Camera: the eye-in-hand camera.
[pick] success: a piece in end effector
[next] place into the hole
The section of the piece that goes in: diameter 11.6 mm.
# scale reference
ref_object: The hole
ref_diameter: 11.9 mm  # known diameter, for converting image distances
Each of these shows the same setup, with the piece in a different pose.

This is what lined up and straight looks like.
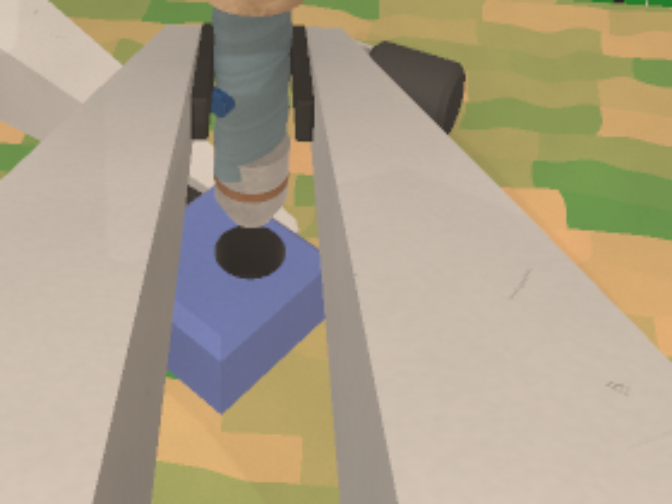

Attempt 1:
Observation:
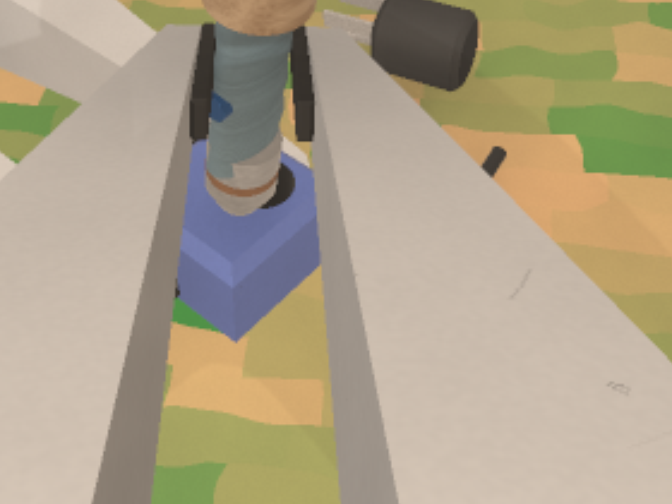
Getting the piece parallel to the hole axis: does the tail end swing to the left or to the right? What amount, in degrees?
Left, 5°

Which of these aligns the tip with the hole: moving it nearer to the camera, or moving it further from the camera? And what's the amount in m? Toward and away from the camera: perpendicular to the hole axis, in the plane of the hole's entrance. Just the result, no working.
Further, 0.0041 m

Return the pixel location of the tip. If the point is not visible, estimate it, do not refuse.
(239, 199)

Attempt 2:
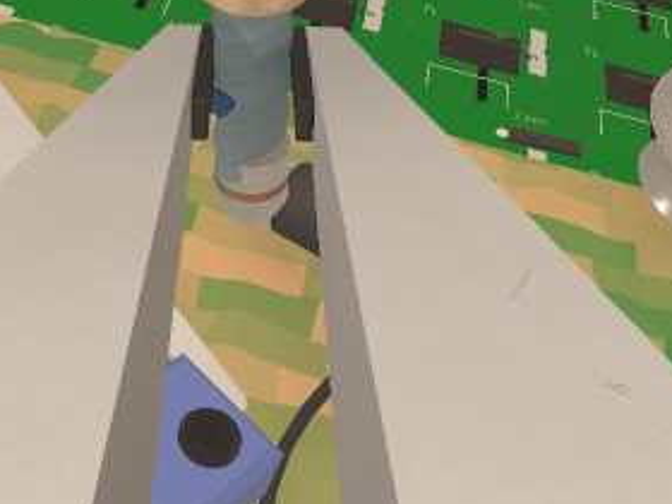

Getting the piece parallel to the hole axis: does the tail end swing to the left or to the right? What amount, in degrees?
Right, 13°

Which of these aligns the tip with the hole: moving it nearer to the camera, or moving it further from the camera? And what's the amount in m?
Nearer, 0.0091 m

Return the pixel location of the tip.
(250, 212)

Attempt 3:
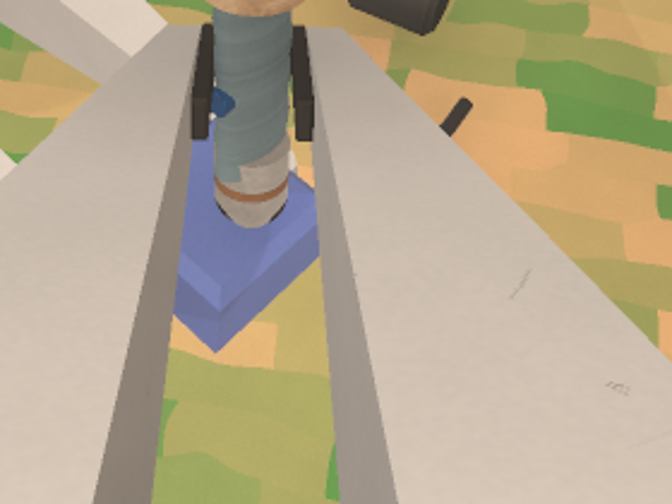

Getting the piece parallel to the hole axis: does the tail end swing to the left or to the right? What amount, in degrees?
Right, 4°

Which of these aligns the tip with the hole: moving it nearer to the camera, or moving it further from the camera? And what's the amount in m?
Further, 0.0039 m

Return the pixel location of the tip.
(250, 212)

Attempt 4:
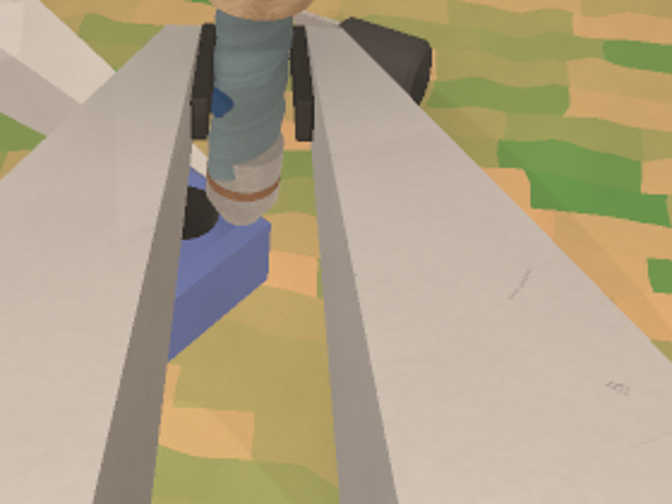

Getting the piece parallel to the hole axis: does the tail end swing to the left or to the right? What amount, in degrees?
Left, 2°

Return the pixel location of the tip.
(240, 209)

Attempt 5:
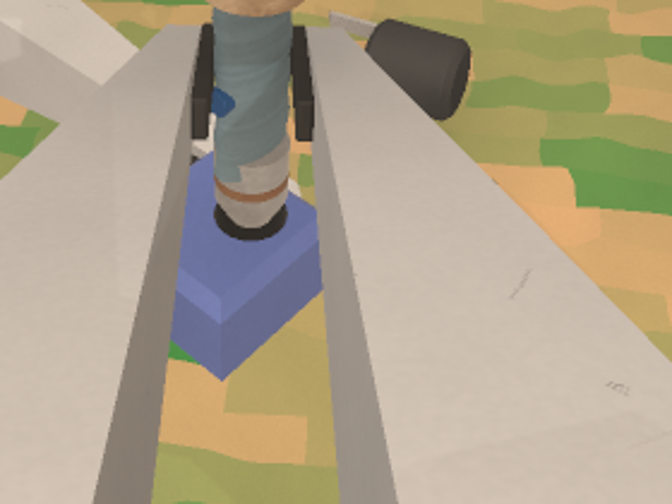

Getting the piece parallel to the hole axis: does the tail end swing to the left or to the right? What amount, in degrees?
0°

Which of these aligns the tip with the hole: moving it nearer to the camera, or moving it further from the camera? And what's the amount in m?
0.0000 m

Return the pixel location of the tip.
(250, 212)

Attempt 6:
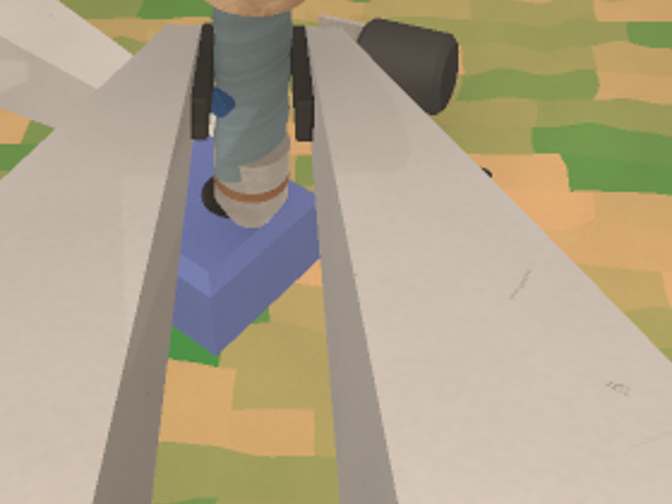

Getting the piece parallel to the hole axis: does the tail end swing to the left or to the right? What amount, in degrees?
Left, 3°

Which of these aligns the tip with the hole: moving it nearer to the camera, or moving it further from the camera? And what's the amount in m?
Further, 0.0058 m

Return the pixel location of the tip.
(250, 212)
